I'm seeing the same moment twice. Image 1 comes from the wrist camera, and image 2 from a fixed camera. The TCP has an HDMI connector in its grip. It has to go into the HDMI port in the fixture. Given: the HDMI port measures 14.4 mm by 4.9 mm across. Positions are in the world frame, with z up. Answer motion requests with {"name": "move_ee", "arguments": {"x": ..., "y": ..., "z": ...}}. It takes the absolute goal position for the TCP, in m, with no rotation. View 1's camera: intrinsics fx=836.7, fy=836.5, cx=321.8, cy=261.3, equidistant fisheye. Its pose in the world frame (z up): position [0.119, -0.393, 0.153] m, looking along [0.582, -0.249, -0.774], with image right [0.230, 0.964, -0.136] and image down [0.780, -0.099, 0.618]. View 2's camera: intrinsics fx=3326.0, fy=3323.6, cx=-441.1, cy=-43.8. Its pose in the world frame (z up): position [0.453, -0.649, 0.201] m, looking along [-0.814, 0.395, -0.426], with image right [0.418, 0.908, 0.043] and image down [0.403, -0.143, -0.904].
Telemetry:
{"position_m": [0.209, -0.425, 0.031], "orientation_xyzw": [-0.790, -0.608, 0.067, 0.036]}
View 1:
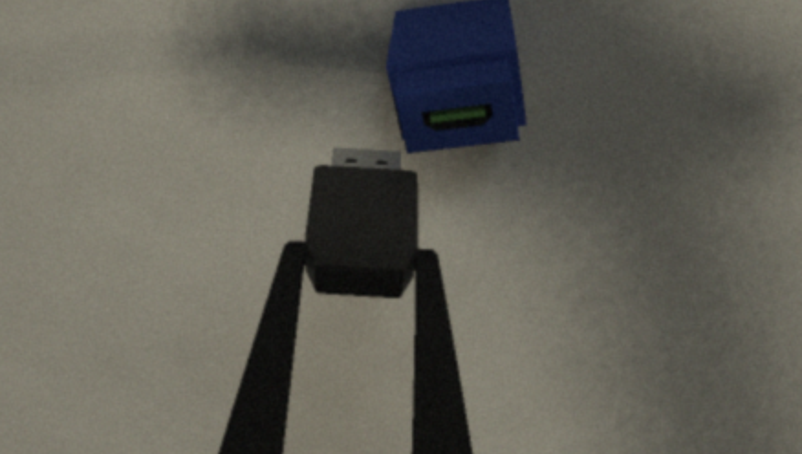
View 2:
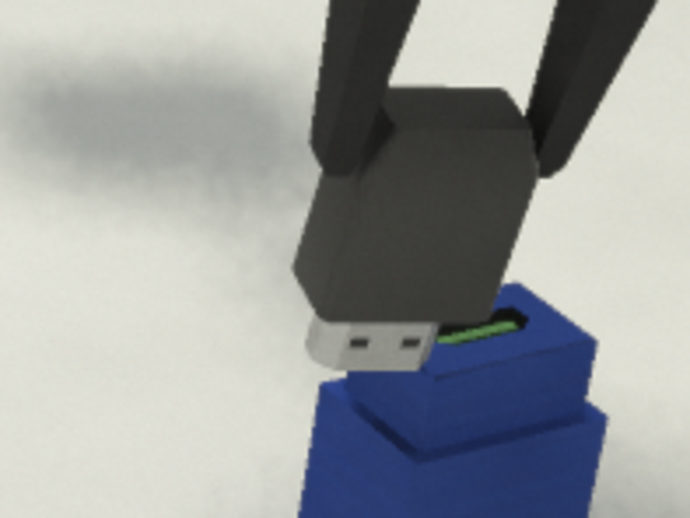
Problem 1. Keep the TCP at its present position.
{"name": "move_ee", "arguments": {"x": 0.209, "y": -0.425, "z": 0.031}}
